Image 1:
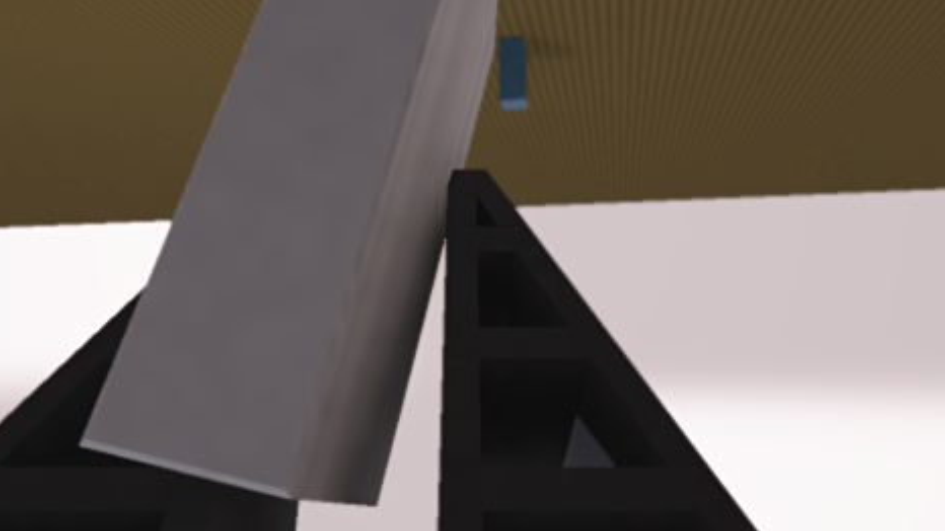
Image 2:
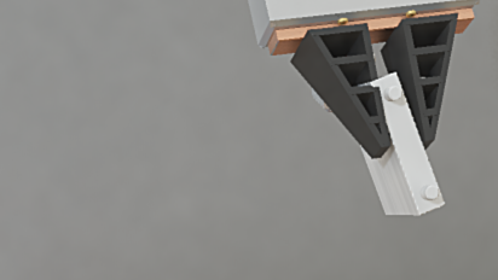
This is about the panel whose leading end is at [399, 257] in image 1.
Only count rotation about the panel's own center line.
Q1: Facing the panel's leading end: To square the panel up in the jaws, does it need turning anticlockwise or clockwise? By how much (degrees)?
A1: Clockwise, 13.0 deg
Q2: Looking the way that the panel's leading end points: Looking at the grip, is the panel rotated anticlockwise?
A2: No
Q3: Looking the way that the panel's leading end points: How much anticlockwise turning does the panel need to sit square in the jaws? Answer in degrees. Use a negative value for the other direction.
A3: +13.0
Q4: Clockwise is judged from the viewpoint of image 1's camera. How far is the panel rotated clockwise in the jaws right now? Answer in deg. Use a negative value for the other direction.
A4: +13.0
